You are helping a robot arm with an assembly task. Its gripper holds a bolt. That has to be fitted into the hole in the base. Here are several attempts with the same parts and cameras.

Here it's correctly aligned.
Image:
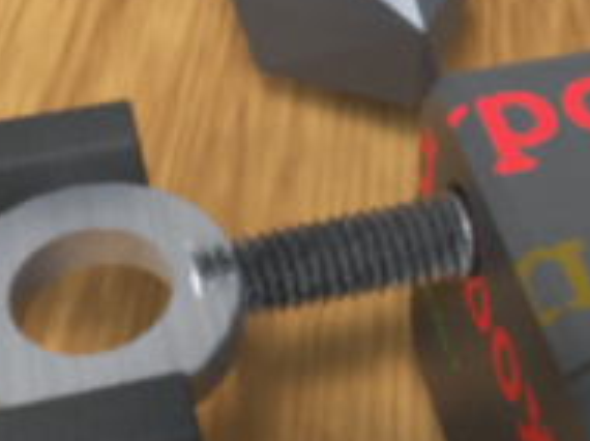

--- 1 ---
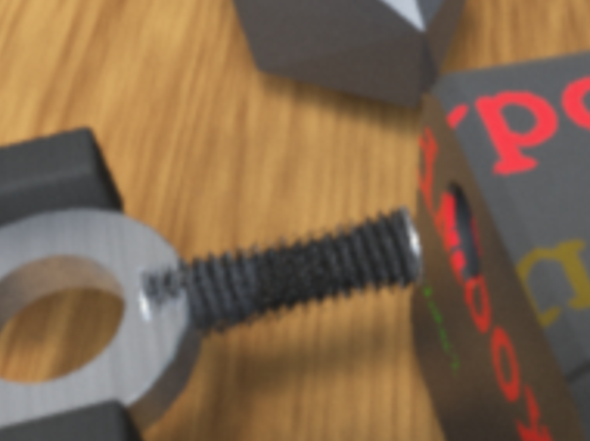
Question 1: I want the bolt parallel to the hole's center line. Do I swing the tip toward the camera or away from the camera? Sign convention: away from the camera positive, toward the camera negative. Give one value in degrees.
7
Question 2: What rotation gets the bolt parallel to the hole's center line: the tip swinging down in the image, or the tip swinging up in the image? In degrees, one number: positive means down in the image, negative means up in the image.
2
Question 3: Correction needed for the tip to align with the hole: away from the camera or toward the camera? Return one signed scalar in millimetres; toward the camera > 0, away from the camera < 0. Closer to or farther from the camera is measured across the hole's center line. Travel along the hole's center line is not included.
0.1
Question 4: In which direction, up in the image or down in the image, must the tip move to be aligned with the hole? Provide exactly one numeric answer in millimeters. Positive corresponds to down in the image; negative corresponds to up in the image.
-0.2
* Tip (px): (414, 245)
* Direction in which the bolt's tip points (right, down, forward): [0.97, -0.24, 0.06]
